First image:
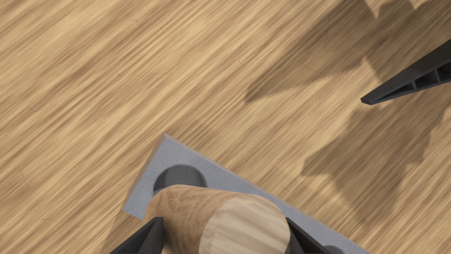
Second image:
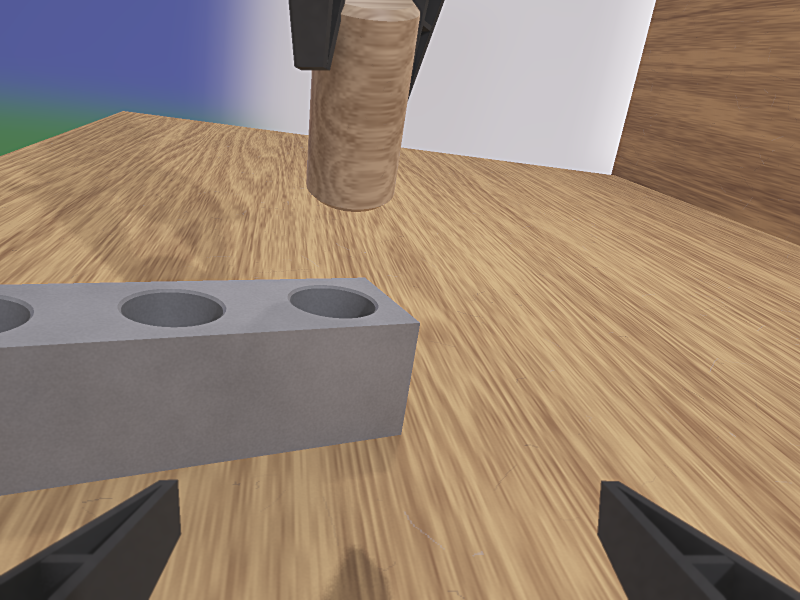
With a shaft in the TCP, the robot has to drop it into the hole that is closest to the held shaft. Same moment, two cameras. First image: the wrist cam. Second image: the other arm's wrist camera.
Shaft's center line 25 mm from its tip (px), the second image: [357, 113]
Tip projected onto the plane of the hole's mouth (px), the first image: [171, 196]
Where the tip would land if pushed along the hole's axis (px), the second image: [337, 296]
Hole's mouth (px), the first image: [180, 192]
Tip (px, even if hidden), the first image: [176, 218]
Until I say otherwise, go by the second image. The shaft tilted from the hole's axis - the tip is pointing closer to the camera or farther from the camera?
Farther
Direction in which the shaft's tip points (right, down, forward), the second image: [-0.13, 0.78, 0.61]
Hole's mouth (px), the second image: [333, 300]
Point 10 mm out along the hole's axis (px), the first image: [182, 197]
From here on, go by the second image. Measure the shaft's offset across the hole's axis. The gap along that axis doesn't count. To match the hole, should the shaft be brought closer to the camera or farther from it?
Closer
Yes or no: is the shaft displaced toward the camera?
No
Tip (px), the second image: [350, 192]
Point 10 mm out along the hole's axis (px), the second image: [336, 270]
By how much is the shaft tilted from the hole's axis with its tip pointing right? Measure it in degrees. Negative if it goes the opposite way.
1
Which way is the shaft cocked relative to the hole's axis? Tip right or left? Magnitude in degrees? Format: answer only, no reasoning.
1° right
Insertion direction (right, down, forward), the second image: [-0.15, 0.93, 0.34]
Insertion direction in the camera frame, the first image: [-0.22, -0.05, 0.97]
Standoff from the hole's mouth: 33.5 mm
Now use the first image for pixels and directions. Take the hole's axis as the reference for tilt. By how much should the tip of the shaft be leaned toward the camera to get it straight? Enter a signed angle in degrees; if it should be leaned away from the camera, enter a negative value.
5°
